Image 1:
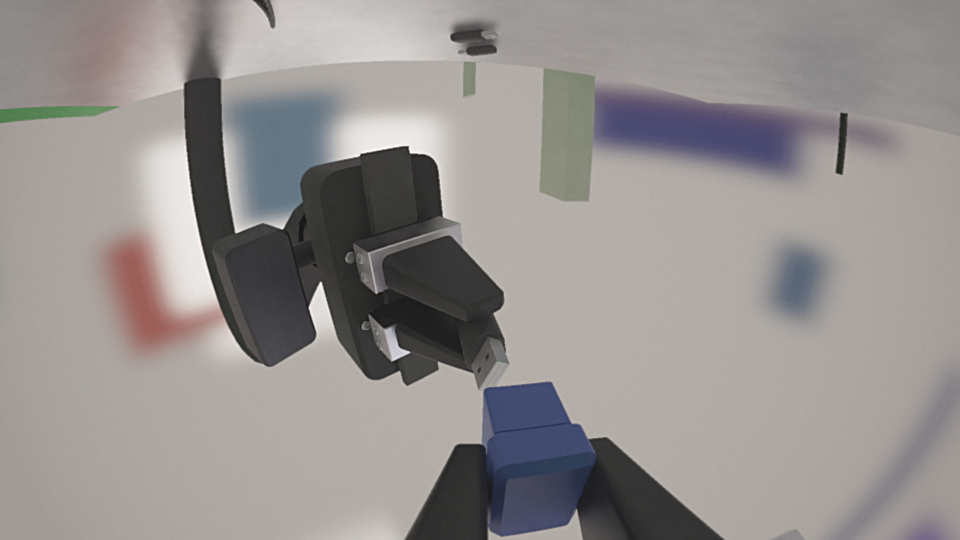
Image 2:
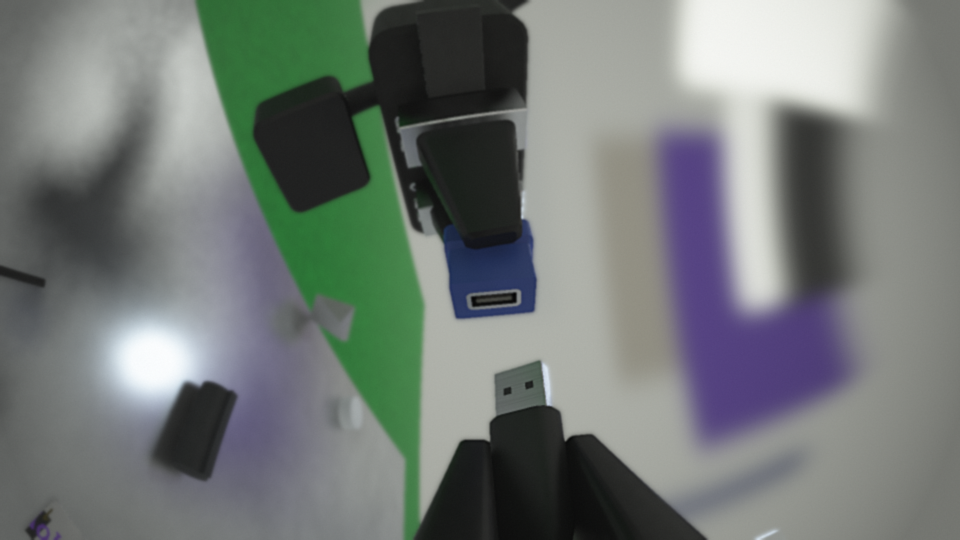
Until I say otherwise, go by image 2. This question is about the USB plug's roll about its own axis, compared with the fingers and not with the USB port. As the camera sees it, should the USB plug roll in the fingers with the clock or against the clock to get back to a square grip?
with the clock
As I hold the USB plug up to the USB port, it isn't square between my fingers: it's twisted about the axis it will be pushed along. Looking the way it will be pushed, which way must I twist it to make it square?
Clockwise
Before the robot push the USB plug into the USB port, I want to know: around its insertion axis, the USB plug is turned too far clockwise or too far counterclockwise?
Too far counterclockwise
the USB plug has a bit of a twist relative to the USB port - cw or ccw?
ccw
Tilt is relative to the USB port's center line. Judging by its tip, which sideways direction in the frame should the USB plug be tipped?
Left
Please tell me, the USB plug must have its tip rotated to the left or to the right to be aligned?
To the left.
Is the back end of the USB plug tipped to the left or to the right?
left
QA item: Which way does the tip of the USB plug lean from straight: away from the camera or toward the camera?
The tip leans 3° away from the camera.
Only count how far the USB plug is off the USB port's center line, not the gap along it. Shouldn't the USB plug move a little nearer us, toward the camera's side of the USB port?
No
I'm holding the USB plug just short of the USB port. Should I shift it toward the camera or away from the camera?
I should shift it away from the camera.
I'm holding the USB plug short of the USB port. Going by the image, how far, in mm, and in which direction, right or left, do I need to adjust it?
4 mm, left
